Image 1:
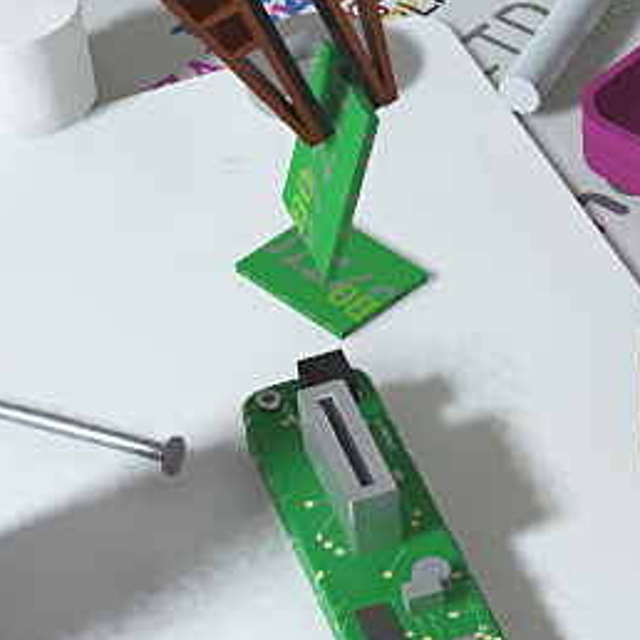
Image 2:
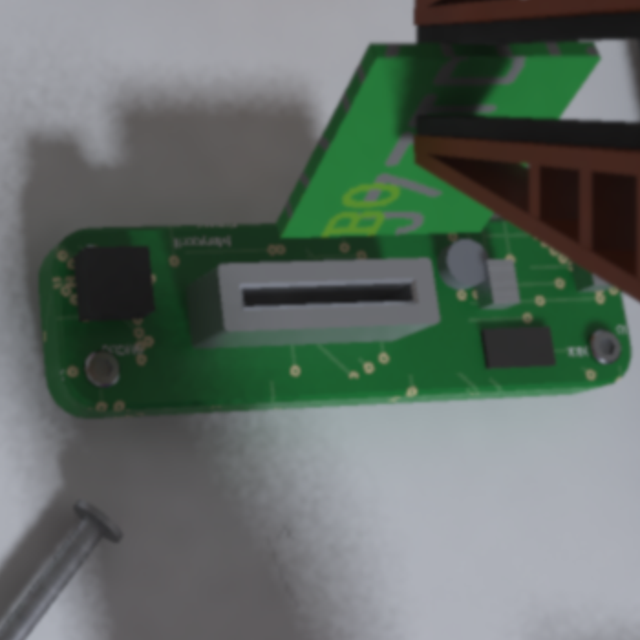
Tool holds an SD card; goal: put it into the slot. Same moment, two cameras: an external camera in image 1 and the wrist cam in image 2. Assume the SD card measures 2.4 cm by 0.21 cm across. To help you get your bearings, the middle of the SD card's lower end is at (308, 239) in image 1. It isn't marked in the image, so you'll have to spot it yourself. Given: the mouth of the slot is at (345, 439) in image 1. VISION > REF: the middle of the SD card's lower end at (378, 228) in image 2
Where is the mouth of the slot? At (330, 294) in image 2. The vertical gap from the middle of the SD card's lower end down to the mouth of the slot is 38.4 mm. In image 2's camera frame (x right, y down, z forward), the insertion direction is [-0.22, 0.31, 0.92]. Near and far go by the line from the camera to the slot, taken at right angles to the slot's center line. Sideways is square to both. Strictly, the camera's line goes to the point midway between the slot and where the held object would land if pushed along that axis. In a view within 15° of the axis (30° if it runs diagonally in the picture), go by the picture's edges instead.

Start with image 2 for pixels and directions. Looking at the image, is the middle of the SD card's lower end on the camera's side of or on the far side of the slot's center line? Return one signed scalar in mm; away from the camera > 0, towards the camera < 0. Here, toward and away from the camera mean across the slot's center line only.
-9.2
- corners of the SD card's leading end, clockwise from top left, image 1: (281, 199), (292, 199), (335, 280), (324, 280)
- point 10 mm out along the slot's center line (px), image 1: (340, 398)
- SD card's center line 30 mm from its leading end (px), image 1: (347, 89)
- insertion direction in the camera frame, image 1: [0.04, 0.69, 0.73]
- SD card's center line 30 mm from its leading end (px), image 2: (479, 62)
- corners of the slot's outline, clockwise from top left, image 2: (243, 287), (412, 281), (415, 300), (245, 306)
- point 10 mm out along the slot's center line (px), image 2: (360, 278)
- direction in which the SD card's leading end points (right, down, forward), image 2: [-0.17, 0.61, 0.77]
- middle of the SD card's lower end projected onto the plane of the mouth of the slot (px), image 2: (258, 294)
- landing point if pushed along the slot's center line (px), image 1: (329, 403)
